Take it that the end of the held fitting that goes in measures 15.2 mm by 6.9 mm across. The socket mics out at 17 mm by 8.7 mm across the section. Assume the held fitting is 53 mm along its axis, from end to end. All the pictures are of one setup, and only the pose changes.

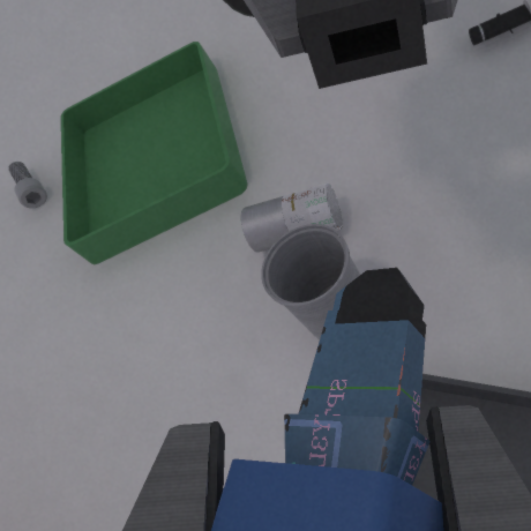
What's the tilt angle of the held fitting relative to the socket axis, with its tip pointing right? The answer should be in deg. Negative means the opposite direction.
15.3

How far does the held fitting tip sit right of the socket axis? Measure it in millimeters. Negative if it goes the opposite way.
-2

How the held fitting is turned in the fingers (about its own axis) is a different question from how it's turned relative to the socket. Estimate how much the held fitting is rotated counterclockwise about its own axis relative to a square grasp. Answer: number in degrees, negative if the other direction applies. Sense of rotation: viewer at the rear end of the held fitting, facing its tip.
29.7

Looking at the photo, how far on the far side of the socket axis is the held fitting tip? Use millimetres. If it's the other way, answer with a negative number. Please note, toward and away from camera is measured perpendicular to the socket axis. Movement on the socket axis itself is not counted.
1
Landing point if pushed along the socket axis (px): [356, 48]
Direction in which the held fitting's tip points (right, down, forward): [0.18, -0.88, 0.43]

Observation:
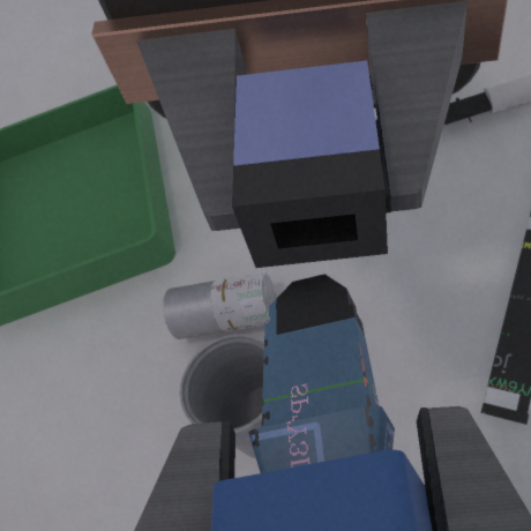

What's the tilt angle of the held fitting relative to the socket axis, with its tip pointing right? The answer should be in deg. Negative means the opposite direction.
-1.8

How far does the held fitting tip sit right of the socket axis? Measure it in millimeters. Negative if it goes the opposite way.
-1

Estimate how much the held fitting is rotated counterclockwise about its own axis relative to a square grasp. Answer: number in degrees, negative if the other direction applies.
15.4

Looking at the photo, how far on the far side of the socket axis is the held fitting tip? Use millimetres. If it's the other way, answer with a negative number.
1
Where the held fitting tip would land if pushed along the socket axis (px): [308, 234]
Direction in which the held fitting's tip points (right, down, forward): [-0.11, -0.84, 0.53]

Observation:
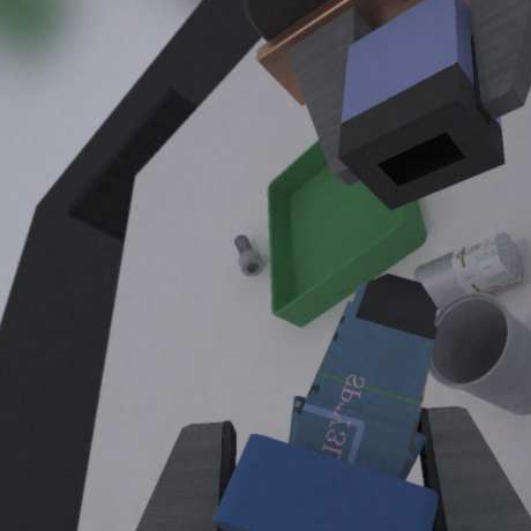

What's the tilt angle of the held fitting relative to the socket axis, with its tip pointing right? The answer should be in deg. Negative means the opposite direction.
13.6

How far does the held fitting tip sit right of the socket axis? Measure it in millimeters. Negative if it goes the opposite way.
-3

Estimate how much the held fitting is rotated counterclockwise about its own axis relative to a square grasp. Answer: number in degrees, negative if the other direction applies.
-1.2

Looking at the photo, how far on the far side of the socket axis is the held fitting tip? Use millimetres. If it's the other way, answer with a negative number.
2
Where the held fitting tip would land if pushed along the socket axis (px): [405, 168]
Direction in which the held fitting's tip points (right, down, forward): [0.29, -0.83, 0.48]

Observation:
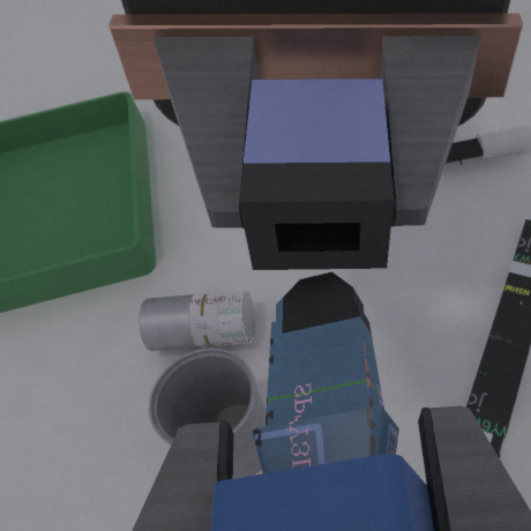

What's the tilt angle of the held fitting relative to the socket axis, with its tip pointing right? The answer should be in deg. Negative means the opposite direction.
-3.0

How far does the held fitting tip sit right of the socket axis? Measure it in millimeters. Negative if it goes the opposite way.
0

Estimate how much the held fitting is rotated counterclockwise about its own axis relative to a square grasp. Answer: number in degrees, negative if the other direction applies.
18.1

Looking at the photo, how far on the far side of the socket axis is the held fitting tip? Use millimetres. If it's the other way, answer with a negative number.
1
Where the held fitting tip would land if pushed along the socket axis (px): [318, 240]
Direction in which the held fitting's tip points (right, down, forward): [-0.08, -0.86, 0.51]

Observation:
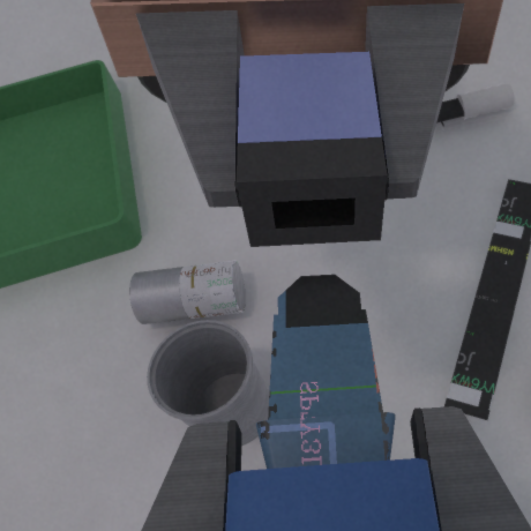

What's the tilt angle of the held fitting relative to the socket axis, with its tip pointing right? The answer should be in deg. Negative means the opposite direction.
0.0

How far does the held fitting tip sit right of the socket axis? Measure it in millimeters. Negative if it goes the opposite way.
0

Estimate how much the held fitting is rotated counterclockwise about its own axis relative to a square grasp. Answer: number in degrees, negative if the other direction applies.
0.0

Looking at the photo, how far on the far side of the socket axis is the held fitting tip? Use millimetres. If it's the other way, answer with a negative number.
0
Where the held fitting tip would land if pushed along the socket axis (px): [314, 213]
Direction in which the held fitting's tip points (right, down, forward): [-0.08, -0.86, 0.51]

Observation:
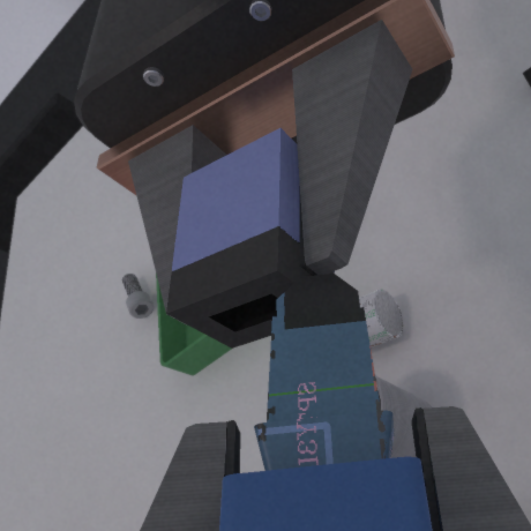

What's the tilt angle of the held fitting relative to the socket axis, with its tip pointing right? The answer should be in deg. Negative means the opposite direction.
-1.8

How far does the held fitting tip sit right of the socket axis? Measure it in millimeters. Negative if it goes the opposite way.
13

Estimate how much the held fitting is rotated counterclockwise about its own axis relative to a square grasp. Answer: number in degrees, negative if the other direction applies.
5.8

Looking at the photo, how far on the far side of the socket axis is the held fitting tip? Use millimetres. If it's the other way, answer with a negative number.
-15
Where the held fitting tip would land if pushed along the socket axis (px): [318, 278]
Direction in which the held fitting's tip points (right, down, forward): [-0.08, -0.86, 0.51]

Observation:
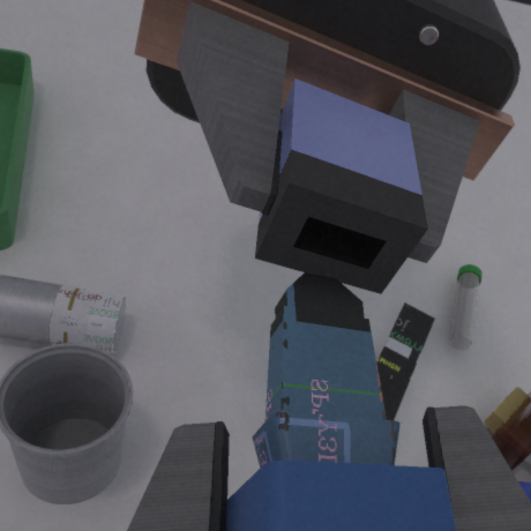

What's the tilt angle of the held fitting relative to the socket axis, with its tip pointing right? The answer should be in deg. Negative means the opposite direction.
-2.7

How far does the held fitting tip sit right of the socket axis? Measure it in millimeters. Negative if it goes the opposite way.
-5

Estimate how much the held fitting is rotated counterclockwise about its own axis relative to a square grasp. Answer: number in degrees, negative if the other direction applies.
-23.4

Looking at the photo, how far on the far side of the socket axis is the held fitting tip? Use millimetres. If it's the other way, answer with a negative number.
1
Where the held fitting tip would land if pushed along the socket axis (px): [317, 249]
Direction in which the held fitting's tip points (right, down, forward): [-0.08, -0.86, 0.51]

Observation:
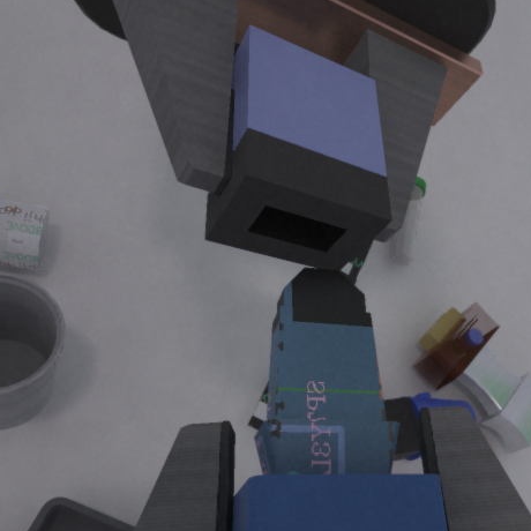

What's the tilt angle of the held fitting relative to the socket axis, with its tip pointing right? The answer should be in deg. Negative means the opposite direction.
0.5

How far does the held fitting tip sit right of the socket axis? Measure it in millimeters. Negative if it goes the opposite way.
4

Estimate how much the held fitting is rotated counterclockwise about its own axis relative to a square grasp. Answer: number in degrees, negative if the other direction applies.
-15.8

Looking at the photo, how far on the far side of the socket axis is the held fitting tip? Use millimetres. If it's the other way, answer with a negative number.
4
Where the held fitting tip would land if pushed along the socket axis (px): [318, 242]
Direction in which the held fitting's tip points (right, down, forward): [-0.06, -0.90, 0.44]
